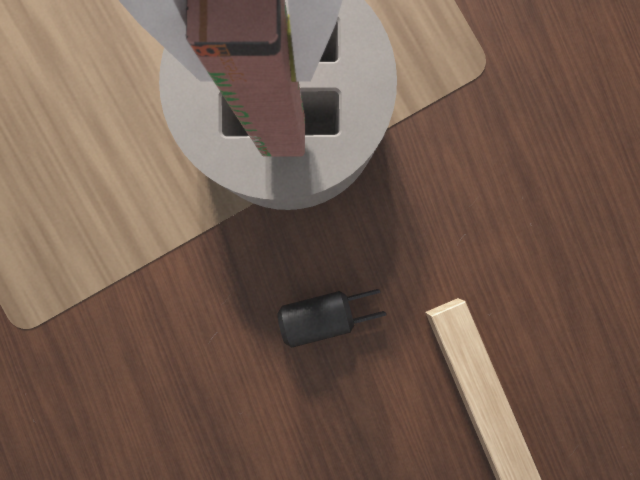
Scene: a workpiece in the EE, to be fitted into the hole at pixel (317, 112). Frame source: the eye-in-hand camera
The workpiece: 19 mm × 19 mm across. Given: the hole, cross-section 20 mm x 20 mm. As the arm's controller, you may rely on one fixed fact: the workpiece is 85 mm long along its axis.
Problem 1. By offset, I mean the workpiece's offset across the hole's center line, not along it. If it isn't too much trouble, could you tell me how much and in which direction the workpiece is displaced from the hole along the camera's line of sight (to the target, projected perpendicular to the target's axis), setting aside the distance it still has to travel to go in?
9.9 mm toward the camera
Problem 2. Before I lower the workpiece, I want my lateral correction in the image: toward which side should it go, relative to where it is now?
The right.
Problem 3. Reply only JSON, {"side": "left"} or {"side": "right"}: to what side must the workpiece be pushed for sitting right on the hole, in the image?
{"side": "right"}
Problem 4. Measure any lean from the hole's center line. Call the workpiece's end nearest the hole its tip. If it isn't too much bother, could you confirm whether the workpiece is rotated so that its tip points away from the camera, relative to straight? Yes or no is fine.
No
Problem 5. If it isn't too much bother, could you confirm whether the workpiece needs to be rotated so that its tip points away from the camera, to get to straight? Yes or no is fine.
Yes
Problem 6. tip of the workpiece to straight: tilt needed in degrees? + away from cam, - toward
+2.3°
